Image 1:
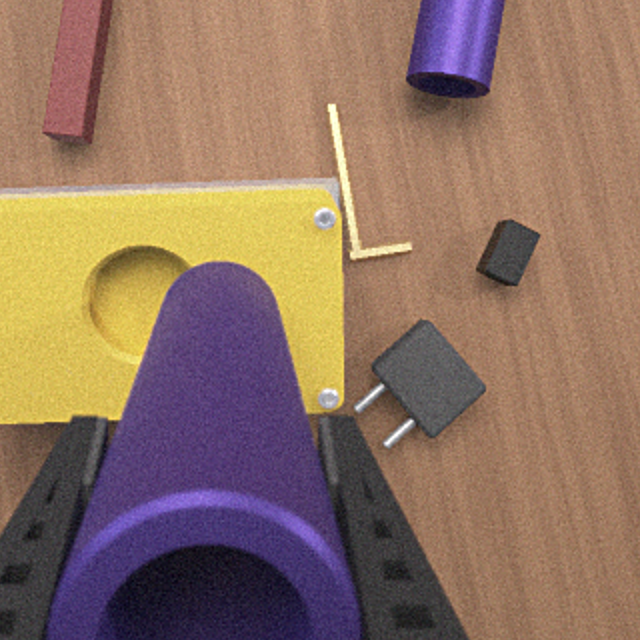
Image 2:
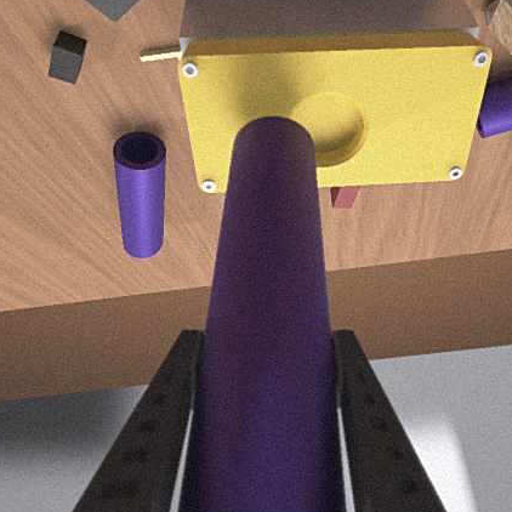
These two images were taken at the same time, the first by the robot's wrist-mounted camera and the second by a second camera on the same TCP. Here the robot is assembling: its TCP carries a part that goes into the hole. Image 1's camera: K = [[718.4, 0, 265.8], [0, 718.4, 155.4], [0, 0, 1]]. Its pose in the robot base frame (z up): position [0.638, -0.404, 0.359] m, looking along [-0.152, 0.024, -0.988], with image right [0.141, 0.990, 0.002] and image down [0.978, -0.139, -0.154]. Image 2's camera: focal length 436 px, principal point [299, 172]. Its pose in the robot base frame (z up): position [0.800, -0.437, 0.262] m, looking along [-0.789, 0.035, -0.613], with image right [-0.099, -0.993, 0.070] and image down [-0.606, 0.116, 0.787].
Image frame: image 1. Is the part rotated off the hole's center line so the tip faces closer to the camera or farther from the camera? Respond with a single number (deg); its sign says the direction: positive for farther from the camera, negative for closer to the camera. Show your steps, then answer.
Tip at [219, 320]
50 mm back along its center line: [217, 379]
If it were straight, that would be at [209, 400]
The difference has a component of 21.6 px closer to the camera
At about 3.95 px/mm, that's 21.6 / 3.95 = 5.5 mm
Its back end leans asin(5.5 / 50) = 6° that way, so its tip points farther from the camera
Final answer: 6
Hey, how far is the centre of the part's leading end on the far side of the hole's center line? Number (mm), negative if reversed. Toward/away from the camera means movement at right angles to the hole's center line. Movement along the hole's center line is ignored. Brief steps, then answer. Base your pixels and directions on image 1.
Image 1: tip at [219, 320], hole at [144, 306]
Image 2: tip at [273, 150], hole at [326, 131]
Let g be the gap along the axis, d the offset away from image 1's camera, and s the offset to the right in image 1
s ≈ 24.3 mm
In image 1 it looks -4.6 mm out along the axis: 0.38 g + 0.92 d - 0.12 s = -4.6
In image 2 it looks 2.3 mm out along the axis: 0.5 g - 0.74 d - 0.45 s = 2.3
Solving: g = 14.7 mm, d = -7.9 mm
Final answer: -7.9
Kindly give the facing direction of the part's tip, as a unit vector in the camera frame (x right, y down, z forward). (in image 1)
[-0.05, -0.05, 1.00]
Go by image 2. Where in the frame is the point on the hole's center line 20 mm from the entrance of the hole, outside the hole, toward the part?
[331, 153]
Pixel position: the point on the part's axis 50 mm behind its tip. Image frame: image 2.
[271, 233]
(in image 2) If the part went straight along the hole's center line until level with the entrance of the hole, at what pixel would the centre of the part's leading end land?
[273, 134]
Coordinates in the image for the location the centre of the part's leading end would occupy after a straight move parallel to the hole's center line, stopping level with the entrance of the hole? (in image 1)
[222, 303]
